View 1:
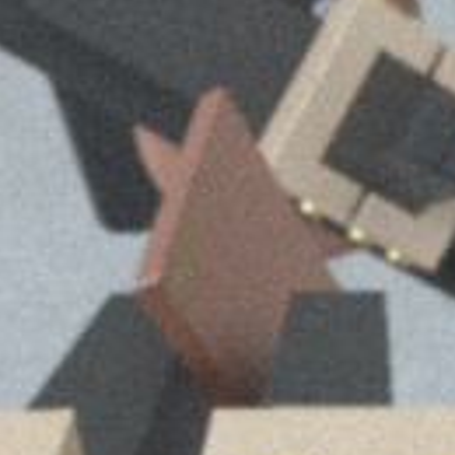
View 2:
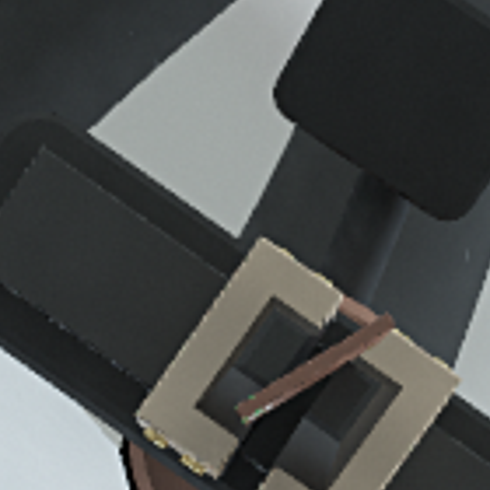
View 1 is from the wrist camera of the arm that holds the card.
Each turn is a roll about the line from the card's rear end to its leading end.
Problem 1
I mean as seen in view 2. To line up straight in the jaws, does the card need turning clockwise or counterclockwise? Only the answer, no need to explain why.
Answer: counterclockwise
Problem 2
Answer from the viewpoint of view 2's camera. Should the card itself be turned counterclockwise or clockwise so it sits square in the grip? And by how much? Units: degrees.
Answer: counterclockwise, 24°
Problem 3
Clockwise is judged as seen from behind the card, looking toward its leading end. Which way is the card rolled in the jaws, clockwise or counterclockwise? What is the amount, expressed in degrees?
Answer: counterclockwise, 24°
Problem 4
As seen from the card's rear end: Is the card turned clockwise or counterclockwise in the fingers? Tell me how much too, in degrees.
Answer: counterclockwise, 24°
